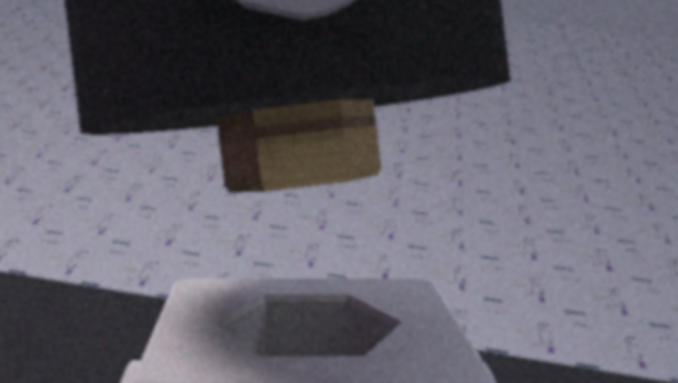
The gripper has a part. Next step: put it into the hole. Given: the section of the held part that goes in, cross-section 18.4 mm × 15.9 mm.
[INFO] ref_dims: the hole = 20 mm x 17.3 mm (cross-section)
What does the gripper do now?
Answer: Tilt the part's rear end 7.2° right and 8.6° to the near side, pivoting on its tip. Shift the part 0.6 mm right and 4.0 mm to the near side. Then slide it straight in.
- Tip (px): [303, 184]
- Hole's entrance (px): [308, 322]
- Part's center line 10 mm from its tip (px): [293, 98]
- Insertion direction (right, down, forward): [0.00, 0.99, 0.15]
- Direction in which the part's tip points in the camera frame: [0.12, 0.99, 0.00]
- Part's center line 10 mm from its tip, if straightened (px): [304, 98]
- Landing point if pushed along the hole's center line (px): [303, 309]
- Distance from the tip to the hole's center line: 4.1 mm
